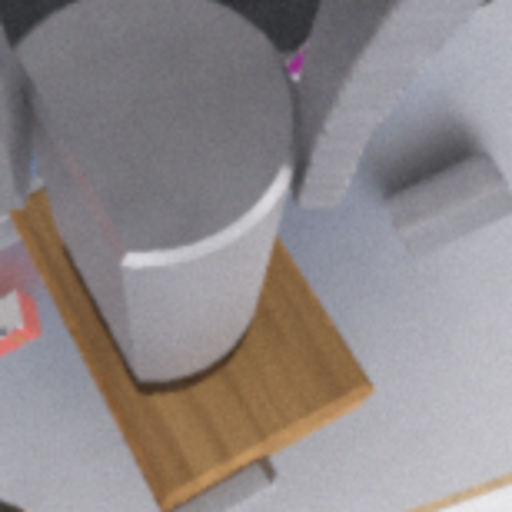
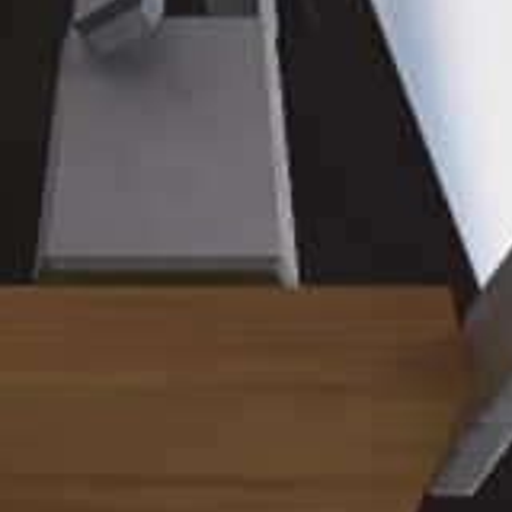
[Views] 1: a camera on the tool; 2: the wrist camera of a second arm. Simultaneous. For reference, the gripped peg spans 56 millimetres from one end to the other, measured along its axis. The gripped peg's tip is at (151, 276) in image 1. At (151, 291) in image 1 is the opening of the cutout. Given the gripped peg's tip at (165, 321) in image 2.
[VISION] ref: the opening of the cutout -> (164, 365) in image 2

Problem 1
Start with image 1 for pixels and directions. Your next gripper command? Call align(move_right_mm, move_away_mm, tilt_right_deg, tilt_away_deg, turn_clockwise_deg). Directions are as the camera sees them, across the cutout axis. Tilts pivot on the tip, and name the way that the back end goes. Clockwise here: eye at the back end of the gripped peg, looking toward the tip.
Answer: align(-0.2, 0.0, 0, 0, 0)
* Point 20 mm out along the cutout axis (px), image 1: (148, 251)
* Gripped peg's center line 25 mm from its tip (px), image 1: (148, 219)
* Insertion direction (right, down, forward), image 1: [0.02, 0.39, 0.92]
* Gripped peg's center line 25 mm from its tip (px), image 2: (167, 199)
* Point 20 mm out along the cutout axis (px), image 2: (166, 259)
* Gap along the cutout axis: 8.1 mm
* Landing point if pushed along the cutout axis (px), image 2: (164, 366)
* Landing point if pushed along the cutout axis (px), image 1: (152, 291)
